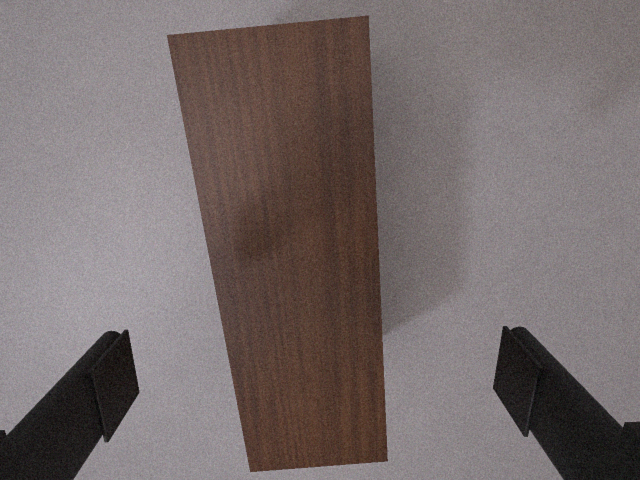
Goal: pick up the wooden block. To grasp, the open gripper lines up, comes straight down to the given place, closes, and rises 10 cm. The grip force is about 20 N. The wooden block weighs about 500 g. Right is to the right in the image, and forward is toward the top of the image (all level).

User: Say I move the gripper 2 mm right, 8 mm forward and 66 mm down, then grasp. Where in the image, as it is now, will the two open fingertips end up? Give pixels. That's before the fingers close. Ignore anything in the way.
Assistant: (208, 246) and (434, 244)

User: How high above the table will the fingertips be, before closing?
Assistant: 59 mm

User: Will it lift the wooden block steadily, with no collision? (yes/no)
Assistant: yes

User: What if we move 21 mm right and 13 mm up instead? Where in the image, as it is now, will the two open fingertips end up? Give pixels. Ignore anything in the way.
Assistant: (202, 395) and (612, 390)

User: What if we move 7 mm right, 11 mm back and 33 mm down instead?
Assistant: (200, 332) and (469, 329)
